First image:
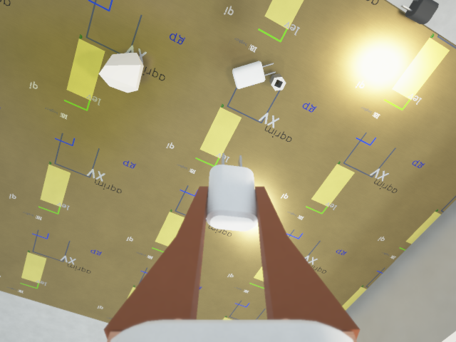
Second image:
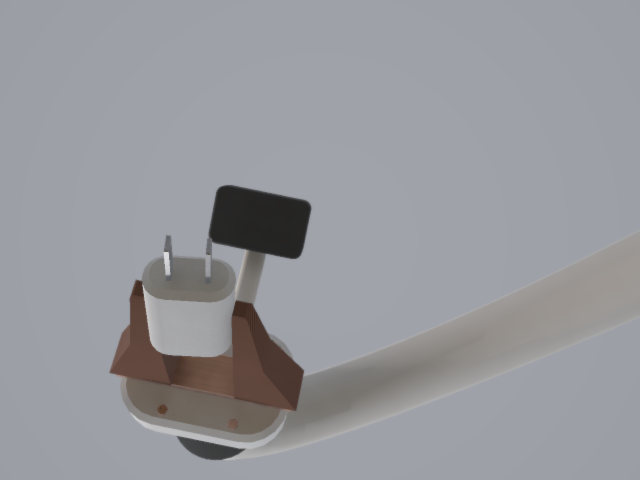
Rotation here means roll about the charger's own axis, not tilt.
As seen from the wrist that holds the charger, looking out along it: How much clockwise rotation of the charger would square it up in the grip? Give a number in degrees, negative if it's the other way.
-10

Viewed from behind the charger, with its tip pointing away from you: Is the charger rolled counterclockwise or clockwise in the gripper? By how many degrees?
10 deg clockwise
